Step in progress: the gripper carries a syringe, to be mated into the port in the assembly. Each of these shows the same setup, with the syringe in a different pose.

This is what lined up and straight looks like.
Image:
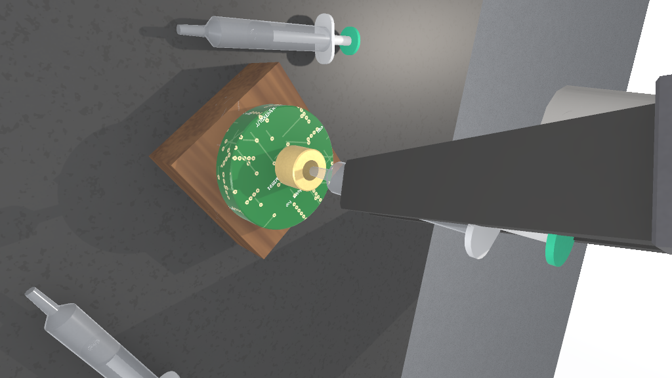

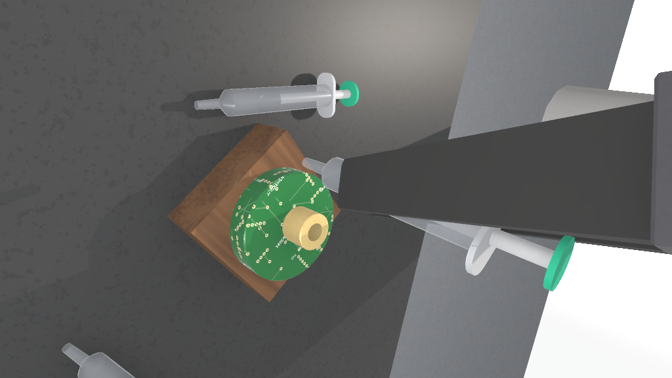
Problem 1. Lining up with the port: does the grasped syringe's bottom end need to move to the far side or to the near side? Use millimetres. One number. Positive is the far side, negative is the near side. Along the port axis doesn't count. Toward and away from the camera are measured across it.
+23.1
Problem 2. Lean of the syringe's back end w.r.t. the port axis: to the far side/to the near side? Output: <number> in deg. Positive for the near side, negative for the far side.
-4.7
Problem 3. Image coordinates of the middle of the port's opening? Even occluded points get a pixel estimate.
(315, 232)
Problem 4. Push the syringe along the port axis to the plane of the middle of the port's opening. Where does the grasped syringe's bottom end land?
(293, 158)
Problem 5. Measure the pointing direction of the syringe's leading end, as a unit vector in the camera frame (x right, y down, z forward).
[-0.72, -0.31, 0.62]

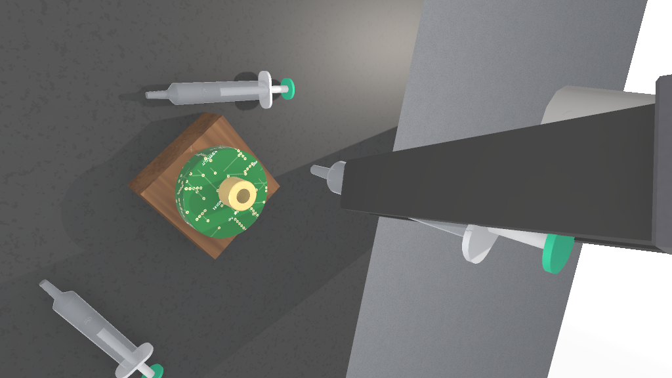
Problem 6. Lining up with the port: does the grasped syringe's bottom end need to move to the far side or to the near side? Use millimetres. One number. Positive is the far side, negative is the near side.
+16.2
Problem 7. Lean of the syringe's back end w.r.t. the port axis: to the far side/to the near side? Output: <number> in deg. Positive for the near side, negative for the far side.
+0.1
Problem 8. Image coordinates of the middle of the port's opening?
(243, 196)
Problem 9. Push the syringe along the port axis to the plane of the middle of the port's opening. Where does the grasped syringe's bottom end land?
(228, 145)
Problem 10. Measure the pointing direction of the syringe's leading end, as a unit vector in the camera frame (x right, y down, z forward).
[-0.66, -0.22, 0.71]

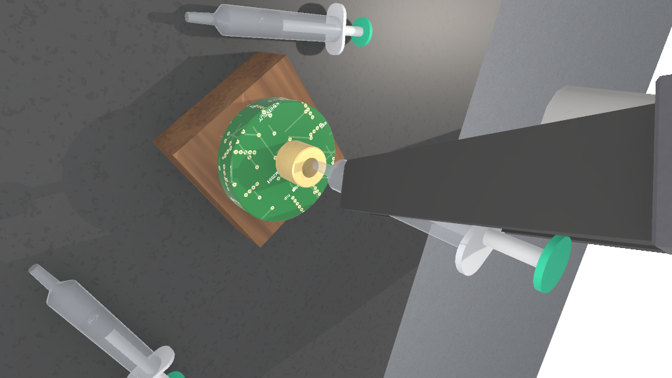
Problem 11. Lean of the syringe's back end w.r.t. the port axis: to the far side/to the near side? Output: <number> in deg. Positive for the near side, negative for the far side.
+0.7
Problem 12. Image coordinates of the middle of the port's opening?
(310, 167)
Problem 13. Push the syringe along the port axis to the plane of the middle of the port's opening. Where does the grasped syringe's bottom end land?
(311, 163)
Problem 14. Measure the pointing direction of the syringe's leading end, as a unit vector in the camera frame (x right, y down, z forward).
[-0.64, -0.29, 0.71]

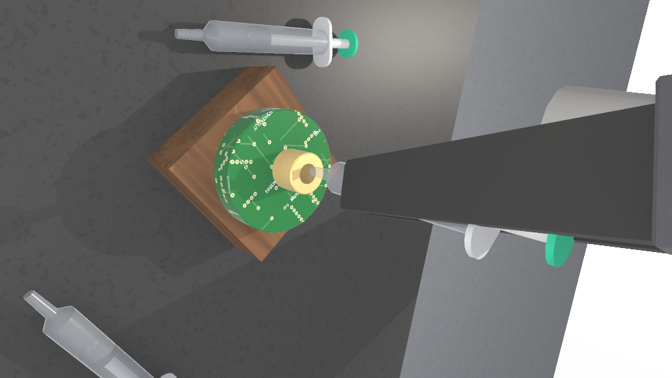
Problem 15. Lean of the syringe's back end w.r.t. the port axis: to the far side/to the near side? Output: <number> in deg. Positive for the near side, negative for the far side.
0.0
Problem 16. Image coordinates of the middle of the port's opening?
(307, 173)
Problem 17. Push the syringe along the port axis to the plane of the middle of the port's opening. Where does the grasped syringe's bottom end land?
(309, 169)
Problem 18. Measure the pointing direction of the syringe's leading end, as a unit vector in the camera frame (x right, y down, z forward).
[-0.68, -0.20, 0.71]
